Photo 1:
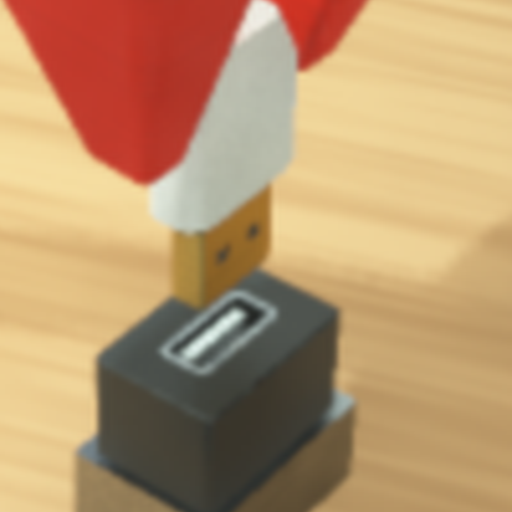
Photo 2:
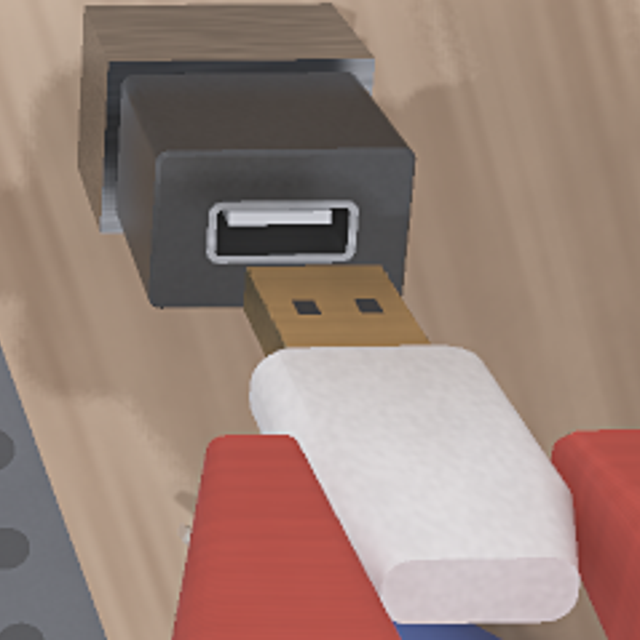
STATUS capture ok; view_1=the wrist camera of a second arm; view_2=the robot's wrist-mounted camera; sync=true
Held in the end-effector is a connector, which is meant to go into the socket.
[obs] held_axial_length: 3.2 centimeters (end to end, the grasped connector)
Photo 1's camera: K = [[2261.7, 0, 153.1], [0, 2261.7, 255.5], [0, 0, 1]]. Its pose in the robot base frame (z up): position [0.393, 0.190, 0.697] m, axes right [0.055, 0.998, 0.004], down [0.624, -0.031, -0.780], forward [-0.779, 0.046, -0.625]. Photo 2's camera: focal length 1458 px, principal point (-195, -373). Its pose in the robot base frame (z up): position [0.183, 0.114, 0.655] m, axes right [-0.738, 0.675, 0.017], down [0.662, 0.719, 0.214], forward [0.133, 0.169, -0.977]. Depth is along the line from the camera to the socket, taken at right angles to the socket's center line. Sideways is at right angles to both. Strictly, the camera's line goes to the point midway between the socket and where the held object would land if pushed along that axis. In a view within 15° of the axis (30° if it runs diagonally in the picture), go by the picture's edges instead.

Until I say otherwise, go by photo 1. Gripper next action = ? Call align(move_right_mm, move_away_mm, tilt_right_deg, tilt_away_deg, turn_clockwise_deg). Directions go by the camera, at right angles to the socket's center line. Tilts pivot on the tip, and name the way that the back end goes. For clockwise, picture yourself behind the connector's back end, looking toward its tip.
align(0.0, 0.0, 0, 0, 0)
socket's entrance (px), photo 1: (219, 331)
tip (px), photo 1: (220, 276)
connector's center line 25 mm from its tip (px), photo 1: (224, 83)
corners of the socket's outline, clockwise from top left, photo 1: (166, 351), (236, 294), (271, 312), (202, 370)
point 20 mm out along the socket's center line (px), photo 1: (224, 186)
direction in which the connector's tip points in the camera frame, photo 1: [0.00, 0.79, 0.62]
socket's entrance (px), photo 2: (282, 231)
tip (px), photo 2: (311, 286)
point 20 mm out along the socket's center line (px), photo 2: (366, 386)
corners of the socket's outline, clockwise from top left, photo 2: (217, 209), (350, 207), (346, 254), (214, 256)
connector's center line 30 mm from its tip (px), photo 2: (469, 571)
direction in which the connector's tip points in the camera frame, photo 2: [-0.02, -0.20, 0.98]
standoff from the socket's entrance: 7.8 mm
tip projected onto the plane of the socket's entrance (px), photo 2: (281, 231)
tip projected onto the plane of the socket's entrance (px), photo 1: (219, 331)
